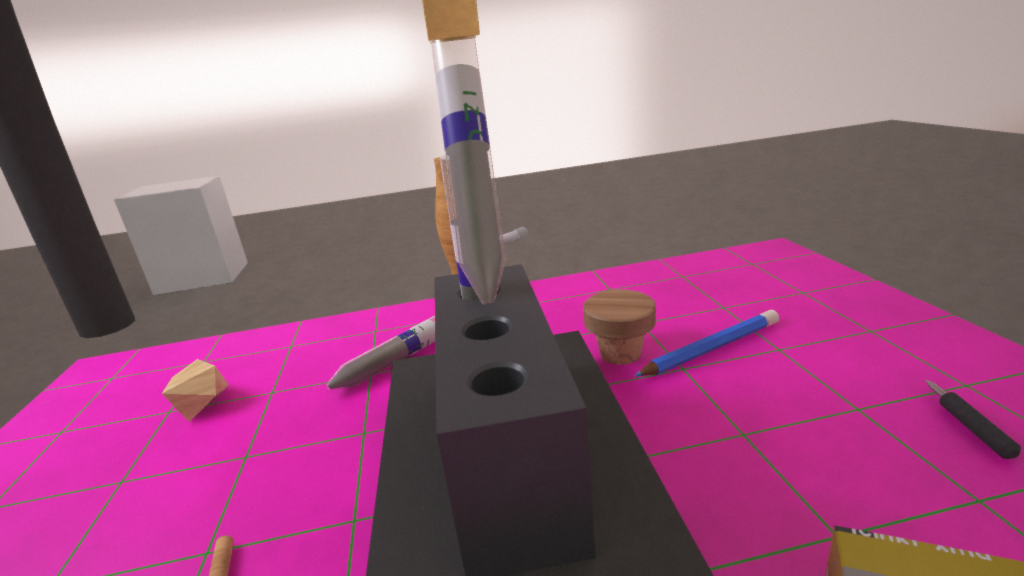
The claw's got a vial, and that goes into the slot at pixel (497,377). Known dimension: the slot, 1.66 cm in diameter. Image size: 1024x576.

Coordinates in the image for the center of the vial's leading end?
(488, 303)

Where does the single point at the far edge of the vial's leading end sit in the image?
(488, 304)

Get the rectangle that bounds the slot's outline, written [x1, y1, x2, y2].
[470, 363, 523, 393]

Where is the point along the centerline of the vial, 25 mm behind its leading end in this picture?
(478, 228)

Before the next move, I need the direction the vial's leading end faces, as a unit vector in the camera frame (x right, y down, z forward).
[0.14, 0.98, -0.12]

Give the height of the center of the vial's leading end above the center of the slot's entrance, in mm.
18.4

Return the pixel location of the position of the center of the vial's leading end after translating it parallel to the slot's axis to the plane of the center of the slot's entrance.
(495, 352)

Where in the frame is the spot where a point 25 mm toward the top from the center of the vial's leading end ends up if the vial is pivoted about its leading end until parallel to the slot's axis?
(478, 229)

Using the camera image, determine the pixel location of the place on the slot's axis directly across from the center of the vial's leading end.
(489, 325)

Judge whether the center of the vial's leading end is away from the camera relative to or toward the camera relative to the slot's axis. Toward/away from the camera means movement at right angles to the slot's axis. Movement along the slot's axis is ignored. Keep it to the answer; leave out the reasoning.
away

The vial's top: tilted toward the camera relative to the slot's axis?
no

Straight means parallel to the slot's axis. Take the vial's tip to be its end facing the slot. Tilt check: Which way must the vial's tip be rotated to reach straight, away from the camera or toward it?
The tip must be rotated 30° away from the camera.

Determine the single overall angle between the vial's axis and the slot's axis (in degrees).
30
